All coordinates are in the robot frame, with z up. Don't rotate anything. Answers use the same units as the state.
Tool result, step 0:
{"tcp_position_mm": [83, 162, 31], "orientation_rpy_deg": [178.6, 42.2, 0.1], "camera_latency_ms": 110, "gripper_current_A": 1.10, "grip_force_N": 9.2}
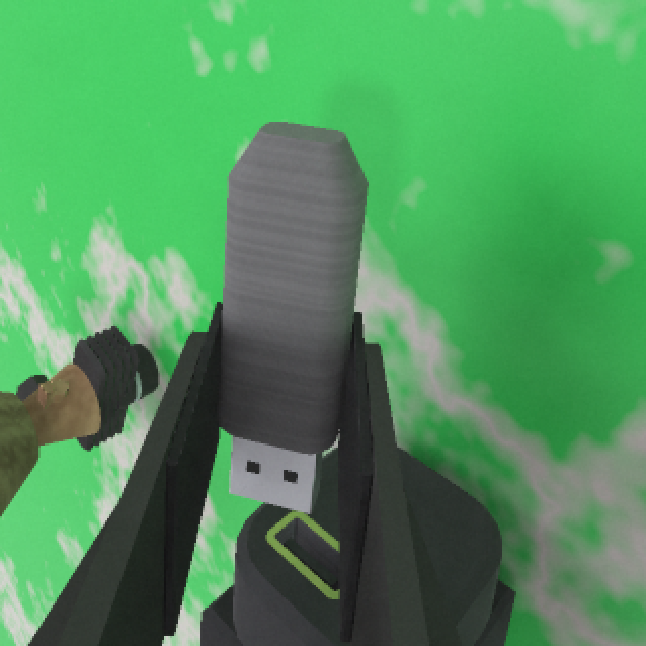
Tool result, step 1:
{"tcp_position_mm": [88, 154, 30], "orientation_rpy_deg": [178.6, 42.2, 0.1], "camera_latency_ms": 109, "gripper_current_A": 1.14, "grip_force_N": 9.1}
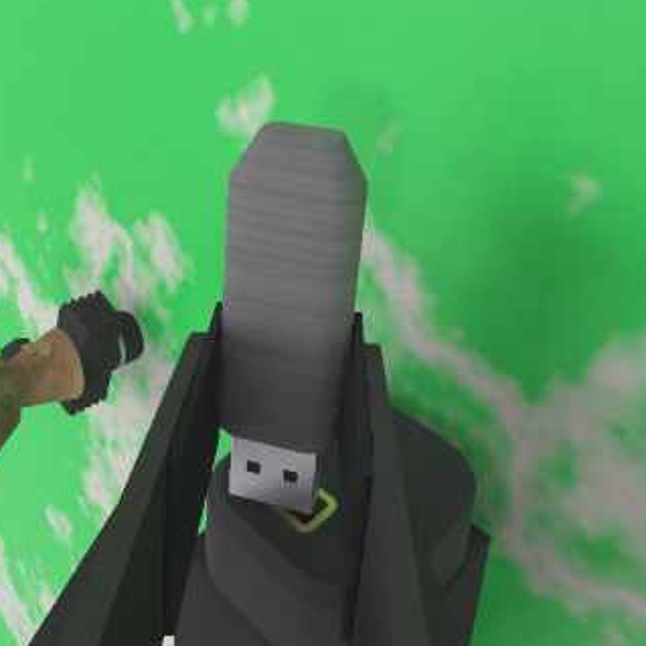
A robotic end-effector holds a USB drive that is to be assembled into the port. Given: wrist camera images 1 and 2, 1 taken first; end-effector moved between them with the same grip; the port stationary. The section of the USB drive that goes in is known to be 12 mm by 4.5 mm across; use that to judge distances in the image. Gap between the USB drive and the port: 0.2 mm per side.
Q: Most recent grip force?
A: 9.1 N
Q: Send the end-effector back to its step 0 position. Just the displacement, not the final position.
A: [-5, 8, 1]
